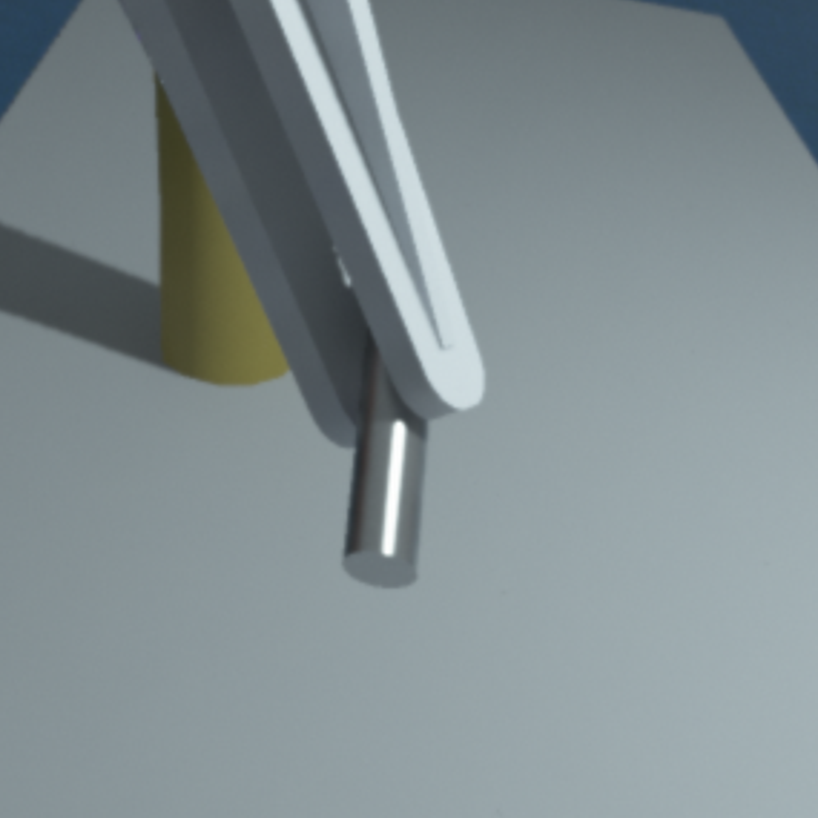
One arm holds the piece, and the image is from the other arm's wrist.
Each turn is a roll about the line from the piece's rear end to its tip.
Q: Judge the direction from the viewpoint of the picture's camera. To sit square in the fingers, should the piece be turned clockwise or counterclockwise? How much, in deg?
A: 18° counterclockwise
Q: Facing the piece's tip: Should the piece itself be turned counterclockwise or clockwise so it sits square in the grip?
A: Counterclockwise
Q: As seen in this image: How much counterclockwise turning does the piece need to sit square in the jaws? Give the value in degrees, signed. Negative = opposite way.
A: +18
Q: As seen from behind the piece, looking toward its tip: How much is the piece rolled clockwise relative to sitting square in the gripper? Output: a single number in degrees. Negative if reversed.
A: -18
